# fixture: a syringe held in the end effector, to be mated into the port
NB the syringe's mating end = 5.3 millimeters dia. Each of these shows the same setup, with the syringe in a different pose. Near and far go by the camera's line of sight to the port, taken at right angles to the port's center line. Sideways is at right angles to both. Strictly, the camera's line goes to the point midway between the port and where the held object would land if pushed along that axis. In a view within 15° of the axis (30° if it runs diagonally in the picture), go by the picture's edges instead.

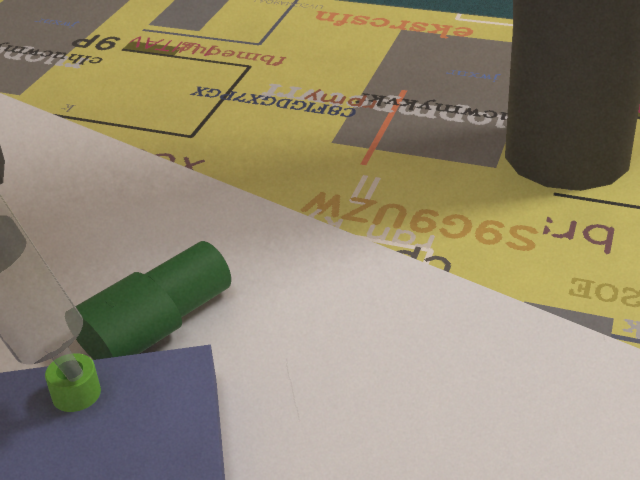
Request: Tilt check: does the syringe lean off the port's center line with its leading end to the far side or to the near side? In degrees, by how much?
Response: Near side, 8 degrees
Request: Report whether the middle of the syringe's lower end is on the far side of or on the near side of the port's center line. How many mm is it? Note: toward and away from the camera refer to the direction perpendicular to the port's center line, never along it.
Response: Near side, 5 mm
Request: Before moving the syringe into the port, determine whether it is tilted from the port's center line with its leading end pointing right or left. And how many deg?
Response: Right, 15 degrees
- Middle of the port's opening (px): (69, 369)
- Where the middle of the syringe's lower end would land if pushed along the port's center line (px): (77, 381)

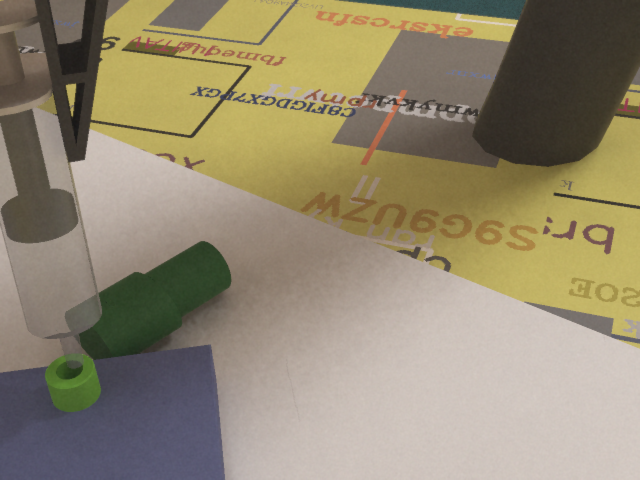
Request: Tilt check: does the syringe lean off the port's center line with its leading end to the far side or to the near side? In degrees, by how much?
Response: Near side, 9 degrees
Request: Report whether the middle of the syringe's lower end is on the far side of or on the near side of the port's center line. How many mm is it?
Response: Near side, 2 mm
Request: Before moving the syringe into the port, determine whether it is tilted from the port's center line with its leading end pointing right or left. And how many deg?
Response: Left, 2 degrees
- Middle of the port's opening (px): (69, 369)
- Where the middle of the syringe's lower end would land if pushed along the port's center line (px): (77, 372)

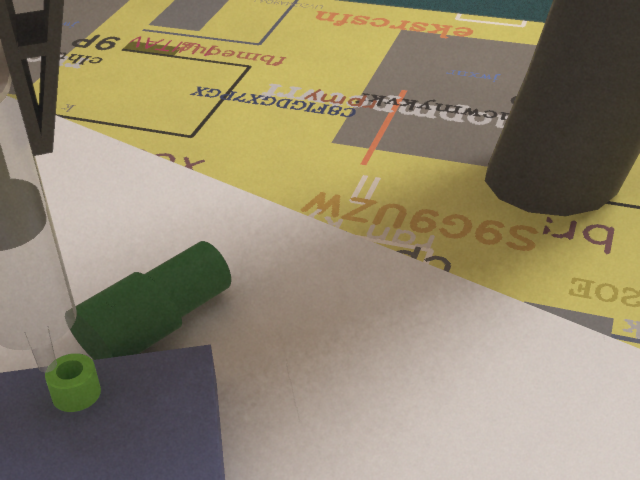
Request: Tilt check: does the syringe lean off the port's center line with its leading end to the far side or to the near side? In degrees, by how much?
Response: 0 degrees
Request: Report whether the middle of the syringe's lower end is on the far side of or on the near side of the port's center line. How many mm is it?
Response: Near side, 22 mm
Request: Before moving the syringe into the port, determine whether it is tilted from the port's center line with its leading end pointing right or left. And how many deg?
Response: 0 degrees
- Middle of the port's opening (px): (69, 369)
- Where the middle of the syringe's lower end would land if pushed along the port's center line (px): (68, 431)

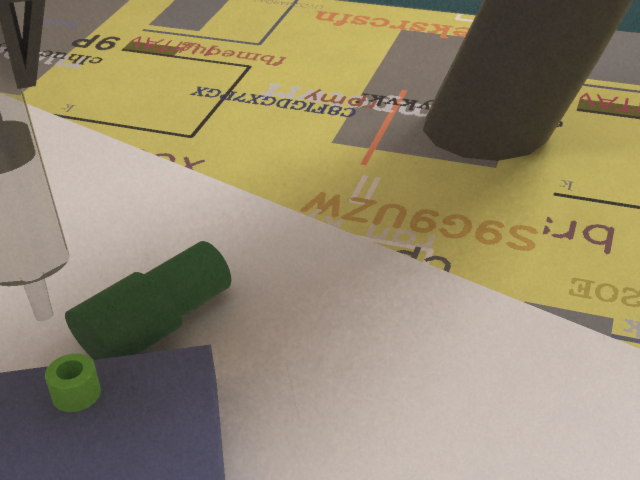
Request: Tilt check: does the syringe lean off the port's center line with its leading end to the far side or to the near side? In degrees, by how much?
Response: Near side, 10 degrees
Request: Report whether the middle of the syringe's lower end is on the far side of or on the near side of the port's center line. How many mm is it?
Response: Near side, 9 mm
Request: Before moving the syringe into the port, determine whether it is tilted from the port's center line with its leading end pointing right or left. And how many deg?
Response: Right, 1 degree
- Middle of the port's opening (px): (69, 369)
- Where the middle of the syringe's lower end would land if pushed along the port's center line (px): (68, 395)

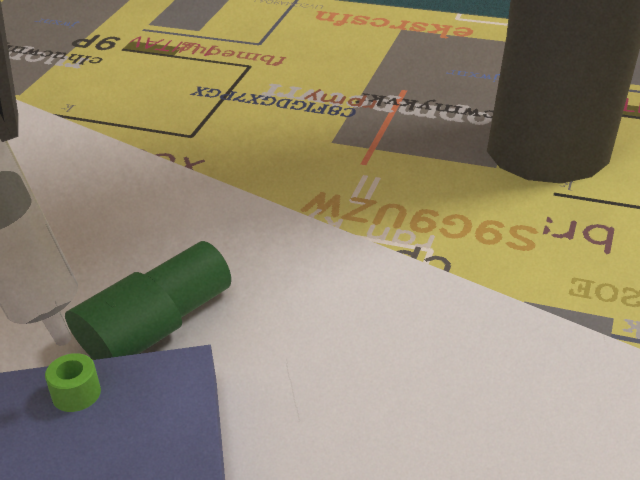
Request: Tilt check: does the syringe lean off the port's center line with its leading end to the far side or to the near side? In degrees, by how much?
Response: Near side, 6 degrees
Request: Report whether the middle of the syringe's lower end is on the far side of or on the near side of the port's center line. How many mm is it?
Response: Near side, 1 mm
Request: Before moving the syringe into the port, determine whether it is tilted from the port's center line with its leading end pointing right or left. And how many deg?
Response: Right, 9 degrees
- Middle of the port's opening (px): (69, 369)
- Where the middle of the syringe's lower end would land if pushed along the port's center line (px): (72, 370)

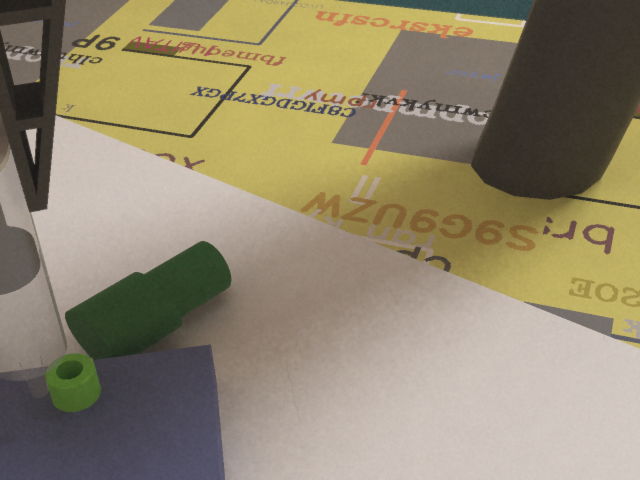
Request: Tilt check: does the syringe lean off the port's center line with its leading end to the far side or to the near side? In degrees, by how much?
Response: Far side, 2 degrees
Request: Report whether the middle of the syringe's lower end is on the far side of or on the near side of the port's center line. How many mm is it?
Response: Near side, 9 mm
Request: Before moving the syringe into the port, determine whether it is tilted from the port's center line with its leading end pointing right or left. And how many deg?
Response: 0 degrees
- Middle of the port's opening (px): (69, 369)
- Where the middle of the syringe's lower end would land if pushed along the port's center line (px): (43, 401)
